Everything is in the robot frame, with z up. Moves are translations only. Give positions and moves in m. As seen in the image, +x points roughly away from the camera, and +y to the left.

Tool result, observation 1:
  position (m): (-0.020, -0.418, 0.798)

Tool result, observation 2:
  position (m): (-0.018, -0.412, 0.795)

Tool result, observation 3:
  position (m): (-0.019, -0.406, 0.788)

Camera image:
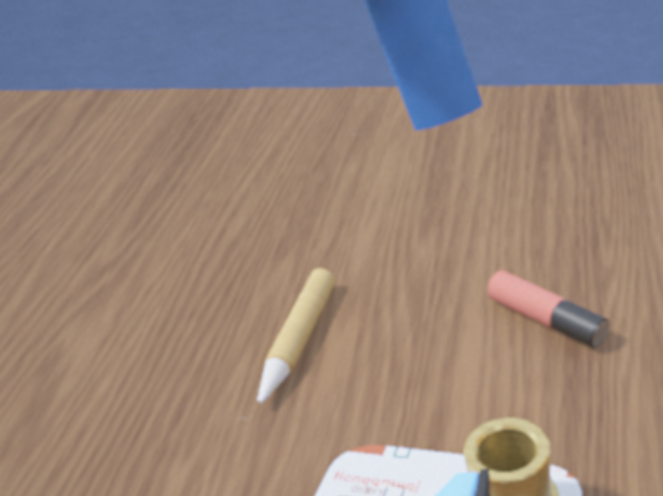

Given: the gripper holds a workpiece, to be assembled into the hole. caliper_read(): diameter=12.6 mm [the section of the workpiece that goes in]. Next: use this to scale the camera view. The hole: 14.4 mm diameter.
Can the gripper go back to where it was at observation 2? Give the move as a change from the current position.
(0.001, -0.006, 0.007)

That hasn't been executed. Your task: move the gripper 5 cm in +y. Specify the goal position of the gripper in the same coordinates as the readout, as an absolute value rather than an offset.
(-0.019, -0.356, 0.788)

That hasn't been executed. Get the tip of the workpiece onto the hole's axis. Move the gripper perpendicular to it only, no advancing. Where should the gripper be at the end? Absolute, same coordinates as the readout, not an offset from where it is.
(-0.024, -0.410, 0.788)
